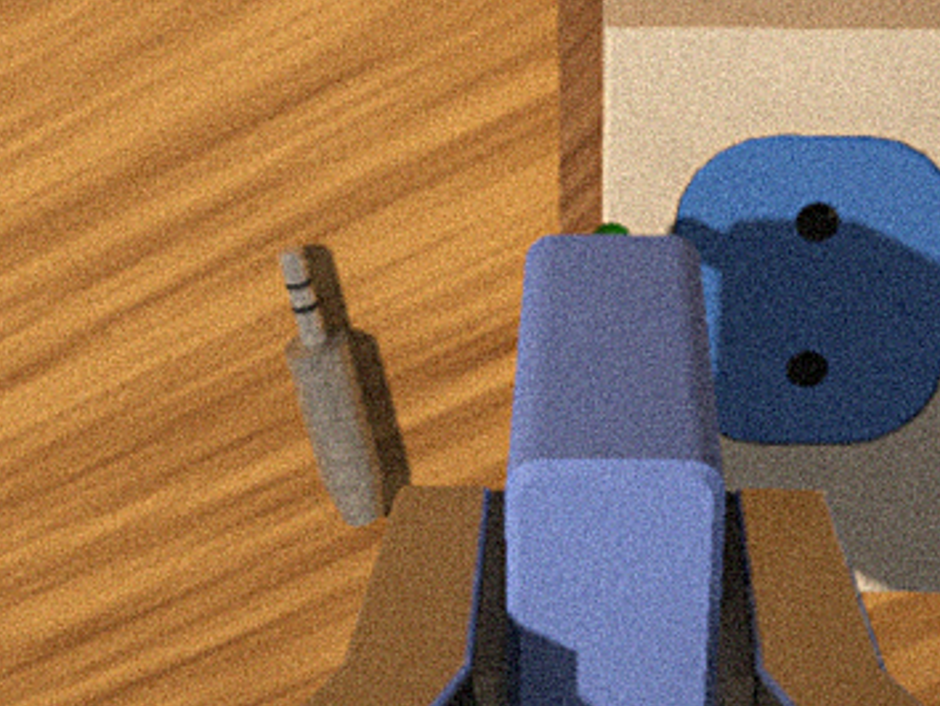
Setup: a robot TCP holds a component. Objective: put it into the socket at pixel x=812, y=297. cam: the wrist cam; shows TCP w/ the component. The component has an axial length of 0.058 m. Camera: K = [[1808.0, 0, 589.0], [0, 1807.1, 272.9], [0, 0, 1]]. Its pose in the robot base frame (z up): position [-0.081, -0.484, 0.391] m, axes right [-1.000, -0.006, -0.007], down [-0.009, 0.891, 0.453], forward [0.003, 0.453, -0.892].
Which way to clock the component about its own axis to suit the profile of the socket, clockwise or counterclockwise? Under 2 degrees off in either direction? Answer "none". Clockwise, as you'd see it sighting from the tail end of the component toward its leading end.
none

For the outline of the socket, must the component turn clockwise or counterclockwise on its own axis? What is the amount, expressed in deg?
0 degrees

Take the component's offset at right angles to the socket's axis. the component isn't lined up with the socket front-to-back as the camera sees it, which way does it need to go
back, away from the camera

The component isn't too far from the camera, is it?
No, it isn't.

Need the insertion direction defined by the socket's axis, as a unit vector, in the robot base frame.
[0.00, 0.00, -1.00]

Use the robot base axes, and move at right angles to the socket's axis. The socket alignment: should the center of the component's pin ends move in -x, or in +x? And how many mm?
-x, 23 mm

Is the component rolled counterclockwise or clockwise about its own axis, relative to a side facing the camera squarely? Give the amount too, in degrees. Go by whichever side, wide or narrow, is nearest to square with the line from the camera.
clockwise, 1 degree

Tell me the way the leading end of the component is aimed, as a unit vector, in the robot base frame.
[0.00, 0.00, -1.00]

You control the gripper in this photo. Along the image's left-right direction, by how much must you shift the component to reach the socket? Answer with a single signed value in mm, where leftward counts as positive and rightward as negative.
-22 mm

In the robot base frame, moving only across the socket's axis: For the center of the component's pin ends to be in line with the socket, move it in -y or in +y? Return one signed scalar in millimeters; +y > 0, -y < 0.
3
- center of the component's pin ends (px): (610, 317)
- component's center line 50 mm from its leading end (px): (612, 602)
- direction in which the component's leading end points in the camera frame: [0.01, -0.45, 0.89]
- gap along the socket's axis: 11 mm
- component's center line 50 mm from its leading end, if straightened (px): (612, 602)
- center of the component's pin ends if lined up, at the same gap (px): (822, 345)
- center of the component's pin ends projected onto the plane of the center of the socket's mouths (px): (610, 270)
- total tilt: 0 degrees
